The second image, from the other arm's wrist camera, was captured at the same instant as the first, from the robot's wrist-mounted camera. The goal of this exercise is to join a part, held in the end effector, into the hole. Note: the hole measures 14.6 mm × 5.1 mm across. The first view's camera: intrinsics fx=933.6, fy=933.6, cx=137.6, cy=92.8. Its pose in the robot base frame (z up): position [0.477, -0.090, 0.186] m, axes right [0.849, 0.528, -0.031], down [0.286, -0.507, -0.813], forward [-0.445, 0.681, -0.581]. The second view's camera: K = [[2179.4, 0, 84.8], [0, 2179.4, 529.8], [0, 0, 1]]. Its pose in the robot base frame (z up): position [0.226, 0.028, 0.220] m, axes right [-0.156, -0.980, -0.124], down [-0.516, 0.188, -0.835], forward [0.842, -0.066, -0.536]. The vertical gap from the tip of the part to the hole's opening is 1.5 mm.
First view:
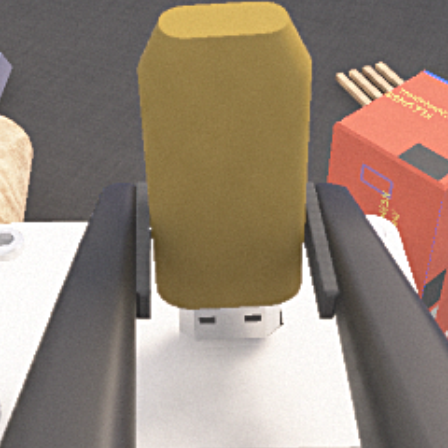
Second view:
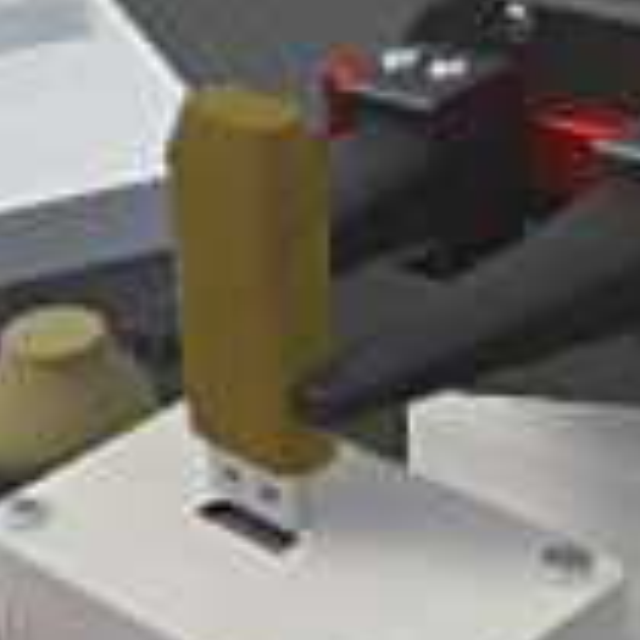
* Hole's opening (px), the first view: (232, 322)
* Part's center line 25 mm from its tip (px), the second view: (254, 320)
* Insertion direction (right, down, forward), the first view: [0.03, 0.81, 0.58]
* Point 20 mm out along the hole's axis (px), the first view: (236, 220)
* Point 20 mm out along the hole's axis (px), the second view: (235, 375)
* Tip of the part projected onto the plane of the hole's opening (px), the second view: (267, 517)
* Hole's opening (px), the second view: (250, 523)
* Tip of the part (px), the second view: (266, 506)
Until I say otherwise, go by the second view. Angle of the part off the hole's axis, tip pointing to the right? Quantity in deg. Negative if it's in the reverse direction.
-1
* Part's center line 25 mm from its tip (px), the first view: (226, 194)
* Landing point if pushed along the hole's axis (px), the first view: (228, 334)
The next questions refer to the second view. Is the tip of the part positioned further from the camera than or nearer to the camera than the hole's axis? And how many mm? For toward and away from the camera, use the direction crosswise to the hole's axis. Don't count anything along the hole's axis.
Further, 1.0 mm
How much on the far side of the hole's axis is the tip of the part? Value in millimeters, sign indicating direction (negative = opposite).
+1.0
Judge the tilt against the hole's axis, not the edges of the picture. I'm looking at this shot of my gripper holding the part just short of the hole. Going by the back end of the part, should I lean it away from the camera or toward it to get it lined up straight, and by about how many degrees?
Away from the camera, 2°
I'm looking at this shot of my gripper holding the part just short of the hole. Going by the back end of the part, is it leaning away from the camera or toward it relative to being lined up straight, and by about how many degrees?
Toward the camera, 2°
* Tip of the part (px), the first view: (229, 327)
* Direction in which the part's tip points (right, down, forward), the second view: [0.10, 0.82, 0.56]
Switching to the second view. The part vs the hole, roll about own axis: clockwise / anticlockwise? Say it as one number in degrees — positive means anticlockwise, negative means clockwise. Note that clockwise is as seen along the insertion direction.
0
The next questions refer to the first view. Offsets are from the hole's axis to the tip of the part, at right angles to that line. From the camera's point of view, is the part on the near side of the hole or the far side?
The near side.
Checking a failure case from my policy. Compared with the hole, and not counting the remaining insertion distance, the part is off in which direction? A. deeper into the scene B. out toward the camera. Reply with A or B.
B
